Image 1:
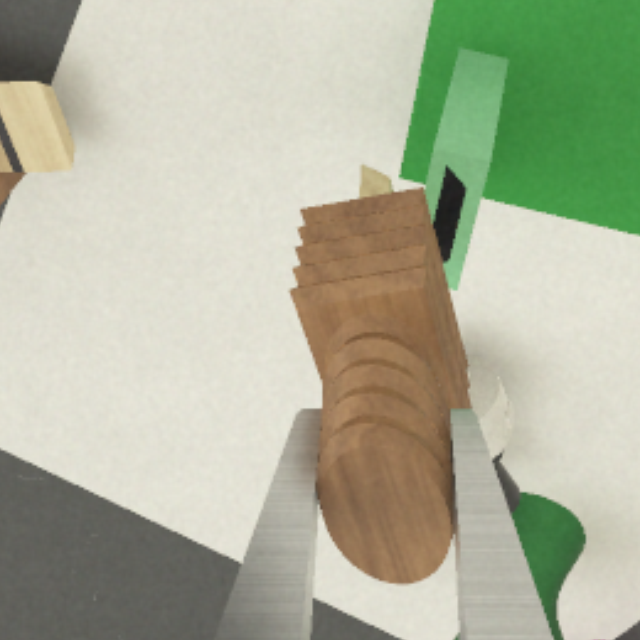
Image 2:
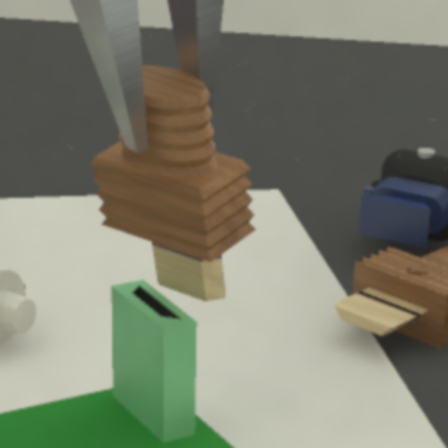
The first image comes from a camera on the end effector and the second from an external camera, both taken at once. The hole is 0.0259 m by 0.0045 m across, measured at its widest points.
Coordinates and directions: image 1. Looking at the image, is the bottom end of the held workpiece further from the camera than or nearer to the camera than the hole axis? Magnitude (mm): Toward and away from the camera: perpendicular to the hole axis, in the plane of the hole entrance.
0.0 mm
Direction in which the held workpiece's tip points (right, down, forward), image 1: [0.00, -0.50, 0.87]
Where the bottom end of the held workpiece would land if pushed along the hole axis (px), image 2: (186, 297)
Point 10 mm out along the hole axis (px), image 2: (153, 270)
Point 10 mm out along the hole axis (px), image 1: (437, 259)
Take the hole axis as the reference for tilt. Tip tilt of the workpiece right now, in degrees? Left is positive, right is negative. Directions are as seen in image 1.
+10°
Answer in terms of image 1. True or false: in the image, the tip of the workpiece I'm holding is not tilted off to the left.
False
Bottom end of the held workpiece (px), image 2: (186, 290)
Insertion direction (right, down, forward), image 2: [-0.07, 0.85, 0.53]
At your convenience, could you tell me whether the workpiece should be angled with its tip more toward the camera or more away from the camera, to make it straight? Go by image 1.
Toward
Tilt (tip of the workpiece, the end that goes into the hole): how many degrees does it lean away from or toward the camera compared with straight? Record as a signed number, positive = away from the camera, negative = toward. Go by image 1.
4°
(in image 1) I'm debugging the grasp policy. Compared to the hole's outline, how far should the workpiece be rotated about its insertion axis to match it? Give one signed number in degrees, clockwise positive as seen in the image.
21°
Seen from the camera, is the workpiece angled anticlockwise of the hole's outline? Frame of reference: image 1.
Yes
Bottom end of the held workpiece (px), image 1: (388, 215)
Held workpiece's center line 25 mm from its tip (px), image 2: (176, 211)
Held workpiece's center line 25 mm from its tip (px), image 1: (388, 312)
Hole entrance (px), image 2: (153, 303)
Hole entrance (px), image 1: (445, 222)
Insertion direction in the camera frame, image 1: [0.18, -0.52, 0.84]
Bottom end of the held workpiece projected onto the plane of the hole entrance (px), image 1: (391, 207)
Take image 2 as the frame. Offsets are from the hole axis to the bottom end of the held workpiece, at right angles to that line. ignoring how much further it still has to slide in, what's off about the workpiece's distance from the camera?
it's too far
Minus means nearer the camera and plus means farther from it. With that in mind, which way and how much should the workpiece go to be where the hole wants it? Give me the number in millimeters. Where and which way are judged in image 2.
-4.6 mm
